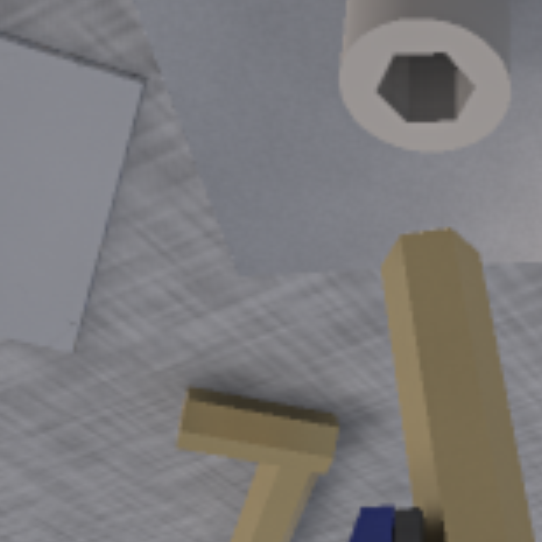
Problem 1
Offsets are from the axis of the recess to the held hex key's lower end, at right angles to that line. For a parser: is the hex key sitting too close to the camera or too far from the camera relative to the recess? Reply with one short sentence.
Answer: It is too far from the camera.

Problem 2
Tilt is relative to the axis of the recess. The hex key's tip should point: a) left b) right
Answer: b

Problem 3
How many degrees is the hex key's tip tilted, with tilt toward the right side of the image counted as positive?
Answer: -9°

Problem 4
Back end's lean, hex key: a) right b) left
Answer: a

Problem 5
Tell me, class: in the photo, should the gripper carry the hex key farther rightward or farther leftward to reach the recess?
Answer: It should carry it farther leftward.

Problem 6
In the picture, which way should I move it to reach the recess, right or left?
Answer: left

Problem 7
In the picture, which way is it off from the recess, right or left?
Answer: right
